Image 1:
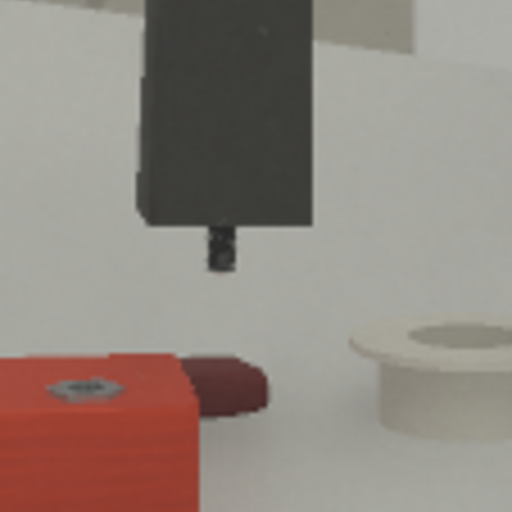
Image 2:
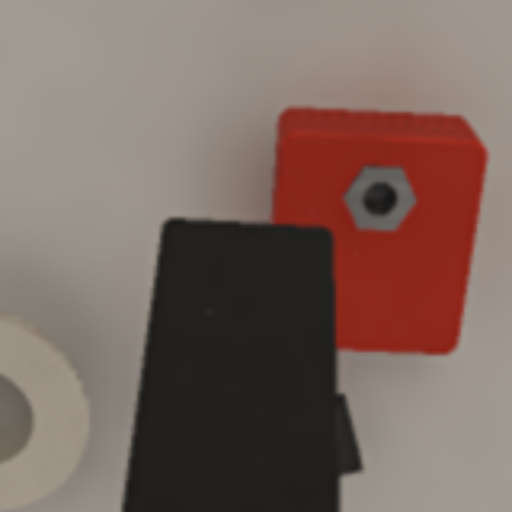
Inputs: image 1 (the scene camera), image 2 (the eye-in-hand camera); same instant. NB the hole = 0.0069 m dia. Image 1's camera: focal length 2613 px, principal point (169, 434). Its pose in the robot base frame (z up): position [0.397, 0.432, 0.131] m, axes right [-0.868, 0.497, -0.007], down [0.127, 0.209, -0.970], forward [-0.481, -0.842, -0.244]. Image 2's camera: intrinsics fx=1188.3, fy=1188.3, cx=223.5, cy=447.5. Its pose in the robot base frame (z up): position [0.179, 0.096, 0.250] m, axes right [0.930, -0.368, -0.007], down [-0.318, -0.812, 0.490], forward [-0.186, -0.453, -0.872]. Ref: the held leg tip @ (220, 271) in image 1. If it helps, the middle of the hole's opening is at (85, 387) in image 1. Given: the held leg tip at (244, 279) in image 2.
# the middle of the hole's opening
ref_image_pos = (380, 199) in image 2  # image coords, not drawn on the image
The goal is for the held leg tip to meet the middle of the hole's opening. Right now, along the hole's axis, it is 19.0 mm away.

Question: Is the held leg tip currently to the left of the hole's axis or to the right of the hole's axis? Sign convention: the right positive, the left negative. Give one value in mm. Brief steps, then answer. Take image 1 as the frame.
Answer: Leading end at (220, 271), hole at (85, 387)
Gap along the axis ≈ 19.0 mm
Pushed straight in, it lands at (221, 370)
Its miss has a component of 135.5 px to the right
Scale that way ≈ 5.38 px/mm
Offset = 135.5 / 5.38 = 25.2 mm
Answer: 25.2

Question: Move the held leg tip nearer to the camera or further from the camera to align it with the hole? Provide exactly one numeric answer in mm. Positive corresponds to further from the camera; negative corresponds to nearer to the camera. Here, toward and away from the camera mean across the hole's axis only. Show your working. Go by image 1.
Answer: Image 1: leading end at (220, 271), hole at (85, 387)
Image 2: leading end at (244, 279), hole at (380, 199)
Let g be the gap along the axis, d the offset away from image 1's camera, and s the offset to the right in image 1
s ≈ 25.2 mm
In image 1 it looks 21.3 mm out along the axis: 0.97 g + 0.23 d - 0.01 s = 21.3
In image 2 it looks 4.9 mm out along the axis: 0.32 g + 0.82 d - 0.47 s = 4.9
Solving: g = 19.1 mm, d = 12.9 mm
Answer: -12.9

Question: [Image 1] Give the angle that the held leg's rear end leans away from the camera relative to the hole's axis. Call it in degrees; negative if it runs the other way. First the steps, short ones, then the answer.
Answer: If it were straight, the held leg would be seen about 79° from end-on
It's seen about 82° from end-on
Its rear end leans 82 - 79 = 3° further from the camera, so its leading end points nearer to the camera
Answer: 3

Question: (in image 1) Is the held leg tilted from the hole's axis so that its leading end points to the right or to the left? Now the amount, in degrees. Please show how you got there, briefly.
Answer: Leading end at (220, 271)
30 mm back along its center line: (224, 109)
If it were straight, that would be at (220, 110)
The difference has a component of 4.2 px to the right
At about 5.44 px/mm, that's 4.2 / 5.44 = 0.8 mm
Its rear end leans asin(0.8 / 30) = 2° that way, so its leading end points to the left
Answer: left, 2°

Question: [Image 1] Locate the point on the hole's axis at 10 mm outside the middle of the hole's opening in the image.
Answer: (84, 333)

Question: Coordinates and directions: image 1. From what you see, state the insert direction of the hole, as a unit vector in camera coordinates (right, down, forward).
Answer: [0.01, 0.97, 0.24]

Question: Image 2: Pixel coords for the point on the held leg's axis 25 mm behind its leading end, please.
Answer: (241, 338)

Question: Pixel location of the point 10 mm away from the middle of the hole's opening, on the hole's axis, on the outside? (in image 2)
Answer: (385, 215)

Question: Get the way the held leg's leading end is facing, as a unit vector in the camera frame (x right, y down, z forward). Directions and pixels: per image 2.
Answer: [0.04, -0.52, 0.85]

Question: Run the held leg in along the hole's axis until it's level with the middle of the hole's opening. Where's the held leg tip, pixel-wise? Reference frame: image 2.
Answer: (244, 244)
